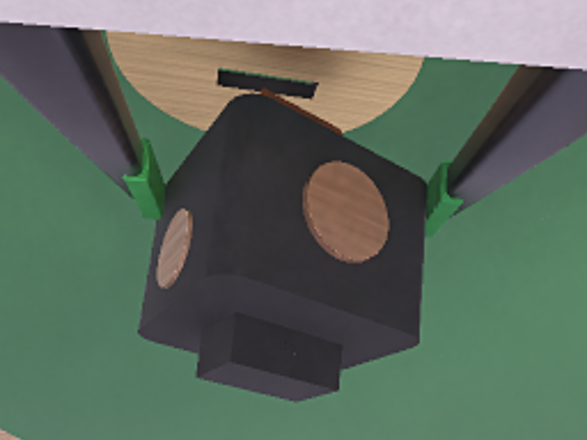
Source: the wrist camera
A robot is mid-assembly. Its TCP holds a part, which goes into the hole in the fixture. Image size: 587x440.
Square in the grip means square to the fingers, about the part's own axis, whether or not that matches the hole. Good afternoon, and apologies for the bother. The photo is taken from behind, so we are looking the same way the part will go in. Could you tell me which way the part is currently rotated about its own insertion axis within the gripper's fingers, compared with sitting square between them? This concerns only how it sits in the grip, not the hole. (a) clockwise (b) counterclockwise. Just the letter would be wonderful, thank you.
a
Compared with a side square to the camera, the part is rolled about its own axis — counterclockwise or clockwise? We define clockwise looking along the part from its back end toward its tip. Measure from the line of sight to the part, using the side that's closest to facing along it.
clockwise
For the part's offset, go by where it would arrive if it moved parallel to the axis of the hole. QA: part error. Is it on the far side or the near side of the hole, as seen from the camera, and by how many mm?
Far side, 1.8 mm
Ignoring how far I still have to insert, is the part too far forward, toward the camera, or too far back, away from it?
It's too far back.
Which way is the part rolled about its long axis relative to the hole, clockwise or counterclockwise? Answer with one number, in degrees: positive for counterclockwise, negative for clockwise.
-20
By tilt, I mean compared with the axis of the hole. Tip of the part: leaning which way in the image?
Right
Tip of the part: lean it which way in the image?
Left
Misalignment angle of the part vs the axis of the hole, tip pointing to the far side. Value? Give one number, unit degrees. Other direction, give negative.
7
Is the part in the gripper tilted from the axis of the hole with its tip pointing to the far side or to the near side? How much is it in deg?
far side, 7°
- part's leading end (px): [297, 115]
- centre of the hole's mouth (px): [267, 84]
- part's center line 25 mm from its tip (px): [288, 193]
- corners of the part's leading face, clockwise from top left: [263, 87], [340, 128], [327, 140], [252, 102]
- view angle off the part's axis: 51°
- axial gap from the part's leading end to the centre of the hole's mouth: 8.0 mm
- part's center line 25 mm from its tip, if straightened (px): [294, 199]
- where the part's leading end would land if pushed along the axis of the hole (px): [297, 89]
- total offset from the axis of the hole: 9.0 mm
